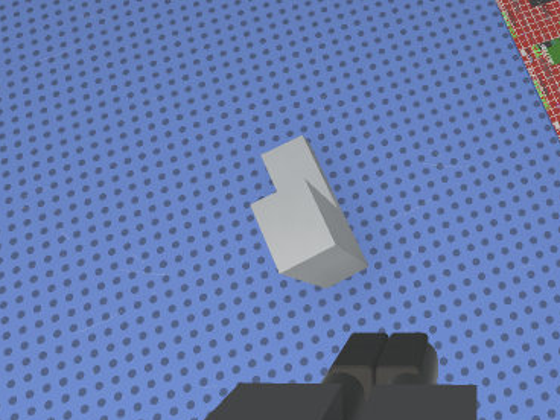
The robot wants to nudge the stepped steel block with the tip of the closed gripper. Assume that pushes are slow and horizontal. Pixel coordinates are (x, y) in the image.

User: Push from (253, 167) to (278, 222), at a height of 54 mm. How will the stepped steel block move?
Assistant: It slides, and turns counterclockwise by about 25° (seen from above).
